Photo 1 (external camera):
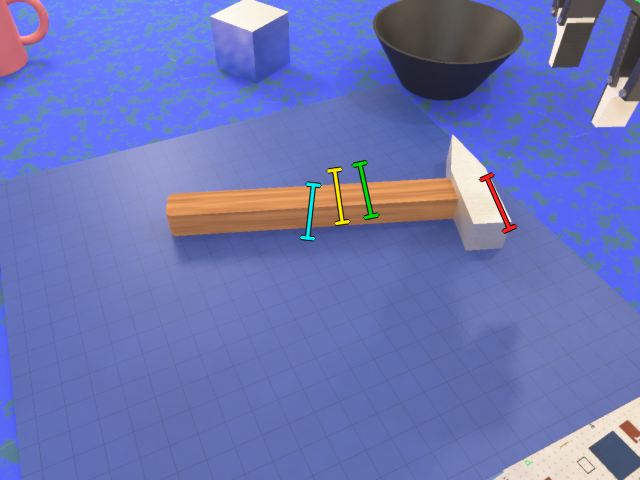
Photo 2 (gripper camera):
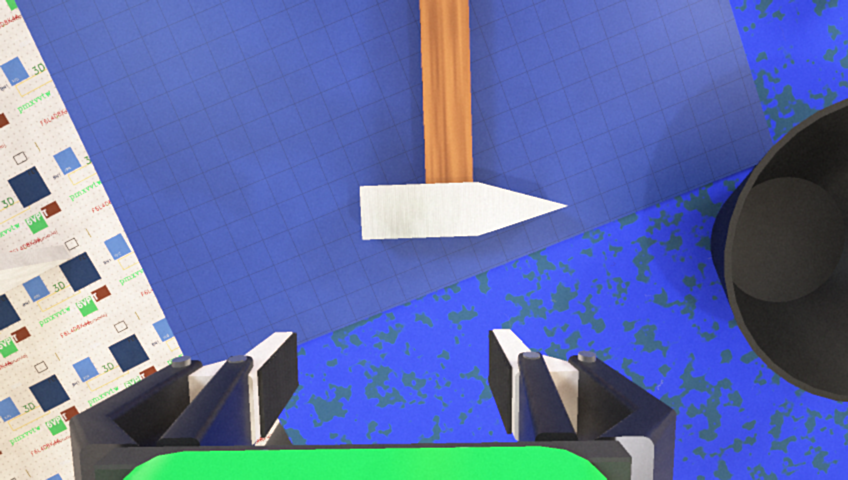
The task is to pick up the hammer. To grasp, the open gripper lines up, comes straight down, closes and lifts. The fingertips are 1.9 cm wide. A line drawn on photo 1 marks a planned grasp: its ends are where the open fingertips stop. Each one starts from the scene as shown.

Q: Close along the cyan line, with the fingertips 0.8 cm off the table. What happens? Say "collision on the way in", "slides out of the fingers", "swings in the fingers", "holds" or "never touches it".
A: swings in the fingers

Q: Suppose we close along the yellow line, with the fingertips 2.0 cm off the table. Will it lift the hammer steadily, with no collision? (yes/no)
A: no
